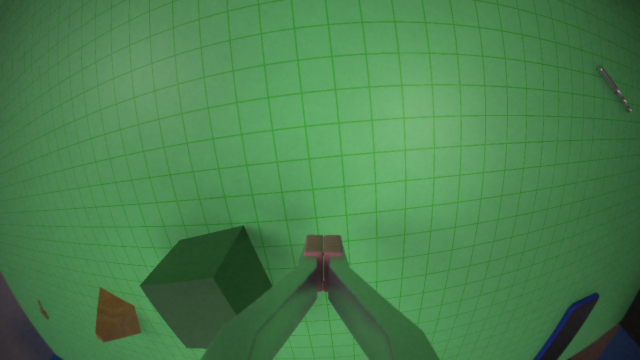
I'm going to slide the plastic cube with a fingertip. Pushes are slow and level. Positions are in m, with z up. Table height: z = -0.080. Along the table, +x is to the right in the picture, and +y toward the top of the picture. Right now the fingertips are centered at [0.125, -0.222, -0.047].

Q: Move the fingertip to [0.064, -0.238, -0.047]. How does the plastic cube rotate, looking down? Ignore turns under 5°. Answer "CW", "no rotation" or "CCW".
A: CCW

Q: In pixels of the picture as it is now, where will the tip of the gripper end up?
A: [201, 273]

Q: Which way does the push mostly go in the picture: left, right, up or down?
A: left

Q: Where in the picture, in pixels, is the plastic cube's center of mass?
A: [212, 289]

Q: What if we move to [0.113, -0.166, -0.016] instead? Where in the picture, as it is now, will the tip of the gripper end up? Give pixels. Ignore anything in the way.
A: [277, 133]

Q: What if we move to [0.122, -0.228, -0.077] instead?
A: [319, 232]

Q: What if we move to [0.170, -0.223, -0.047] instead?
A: [421, 253]

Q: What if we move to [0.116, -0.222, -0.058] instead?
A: [303, 241]
